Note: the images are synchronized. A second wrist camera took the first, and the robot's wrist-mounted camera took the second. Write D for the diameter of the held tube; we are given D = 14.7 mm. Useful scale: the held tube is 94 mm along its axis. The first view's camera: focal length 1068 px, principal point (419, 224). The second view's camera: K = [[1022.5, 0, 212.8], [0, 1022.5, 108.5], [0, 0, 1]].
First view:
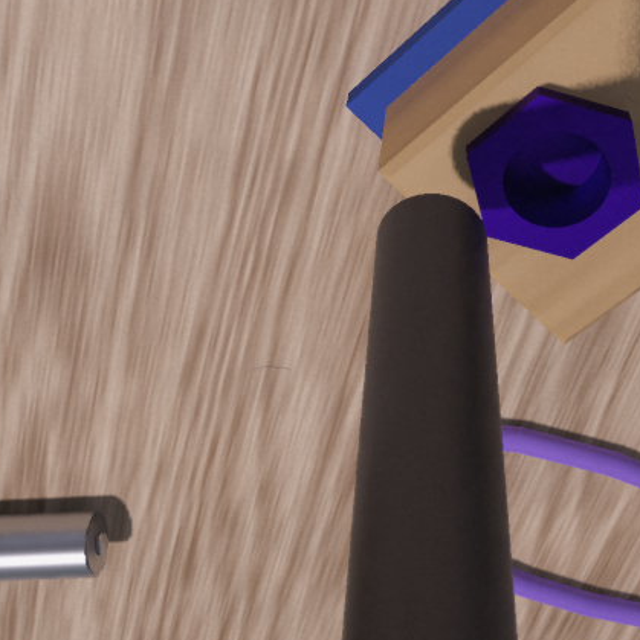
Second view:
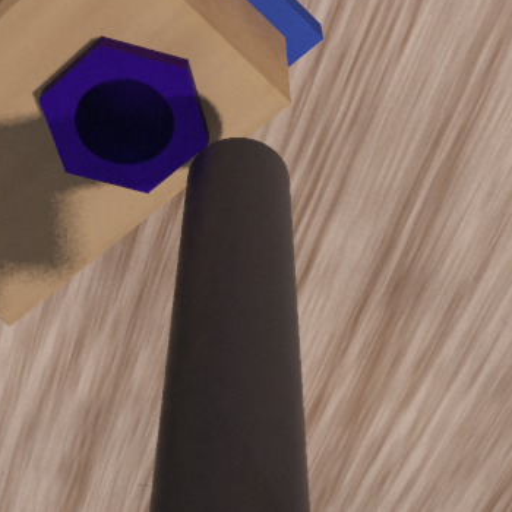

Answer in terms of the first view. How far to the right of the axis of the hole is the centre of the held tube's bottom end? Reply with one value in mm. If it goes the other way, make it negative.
-18.0
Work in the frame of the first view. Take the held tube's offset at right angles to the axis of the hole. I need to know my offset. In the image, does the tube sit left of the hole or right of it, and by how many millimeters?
Left of it, 18.0 mm
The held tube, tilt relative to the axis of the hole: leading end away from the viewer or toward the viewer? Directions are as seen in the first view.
Toward
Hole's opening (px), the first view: (556, 180)
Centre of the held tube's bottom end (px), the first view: (431, 240)
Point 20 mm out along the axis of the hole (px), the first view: (570, 250)
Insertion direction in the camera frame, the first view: [0.02, -0.49, 0.87]
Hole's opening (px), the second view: (124, 122)
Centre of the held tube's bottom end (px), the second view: (238, 182)
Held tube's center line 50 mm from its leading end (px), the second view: (231, 438)
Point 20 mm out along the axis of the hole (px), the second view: (110, 193)
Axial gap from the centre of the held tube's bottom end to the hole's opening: 17.3 mm
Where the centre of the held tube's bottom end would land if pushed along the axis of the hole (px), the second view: (238, 121)
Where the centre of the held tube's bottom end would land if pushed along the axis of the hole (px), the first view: (433, 181)
